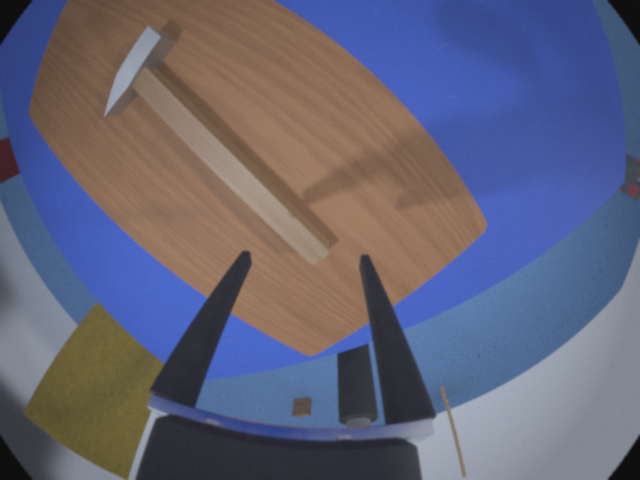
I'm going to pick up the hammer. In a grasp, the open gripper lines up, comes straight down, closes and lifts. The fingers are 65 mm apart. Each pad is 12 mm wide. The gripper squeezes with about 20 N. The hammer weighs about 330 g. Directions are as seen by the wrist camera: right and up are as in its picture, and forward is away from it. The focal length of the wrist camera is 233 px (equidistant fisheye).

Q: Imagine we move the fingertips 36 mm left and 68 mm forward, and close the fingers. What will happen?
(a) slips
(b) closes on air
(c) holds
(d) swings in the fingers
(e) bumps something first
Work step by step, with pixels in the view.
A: Open fingertips: (235, 251) and (306, 254)
Their height above the table: 8 mm
Way in: a finger hits the hammer at (309, 263).
Answer: e

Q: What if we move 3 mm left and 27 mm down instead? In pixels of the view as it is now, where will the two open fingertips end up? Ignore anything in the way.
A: (247, 300) and (353, 305)

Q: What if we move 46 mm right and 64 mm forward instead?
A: (324, 252) and (397, 254)

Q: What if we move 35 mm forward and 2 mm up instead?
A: (264, 251) and (351, 254)

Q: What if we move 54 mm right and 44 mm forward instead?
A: (336, 253) and (414, 255)

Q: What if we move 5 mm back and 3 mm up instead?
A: (248, 253) and (361, 257)

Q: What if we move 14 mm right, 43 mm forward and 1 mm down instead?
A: (284, 255) and (367, 257)

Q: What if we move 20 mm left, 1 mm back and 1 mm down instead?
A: (220, 258) and (325, 263)

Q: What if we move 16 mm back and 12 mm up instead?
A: (241, 237) and (364, 241)
